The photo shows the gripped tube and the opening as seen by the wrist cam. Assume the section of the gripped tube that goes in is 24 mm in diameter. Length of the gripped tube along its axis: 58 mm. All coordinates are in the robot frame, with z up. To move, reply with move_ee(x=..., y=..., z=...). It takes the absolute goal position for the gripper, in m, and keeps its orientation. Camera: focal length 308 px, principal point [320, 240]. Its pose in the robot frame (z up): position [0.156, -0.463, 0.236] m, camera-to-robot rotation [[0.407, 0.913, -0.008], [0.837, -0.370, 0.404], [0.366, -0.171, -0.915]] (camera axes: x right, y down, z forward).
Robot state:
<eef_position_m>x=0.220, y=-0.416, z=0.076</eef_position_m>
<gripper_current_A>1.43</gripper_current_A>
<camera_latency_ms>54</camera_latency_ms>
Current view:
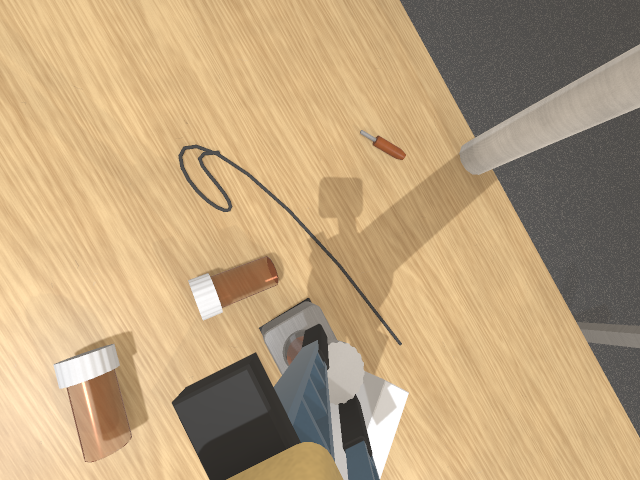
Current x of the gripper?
0.220

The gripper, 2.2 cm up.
move_ee(x=0.220, y=-0.416, z=0.098)
